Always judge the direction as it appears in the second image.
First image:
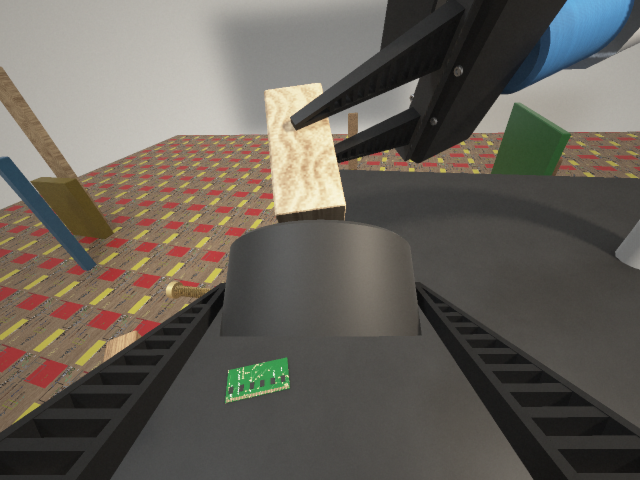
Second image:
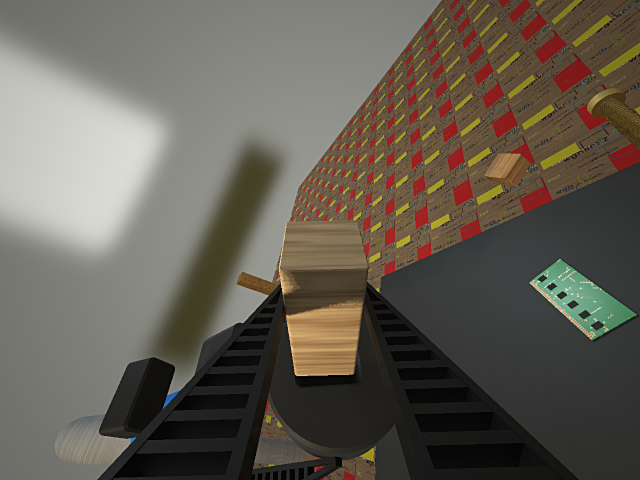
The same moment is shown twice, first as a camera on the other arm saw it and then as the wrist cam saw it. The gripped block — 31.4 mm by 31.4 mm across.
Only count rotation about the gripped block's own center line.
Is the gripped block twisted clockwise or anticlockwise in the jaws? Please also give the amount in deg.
0 deg
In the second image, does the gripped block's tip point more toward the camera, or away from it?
away
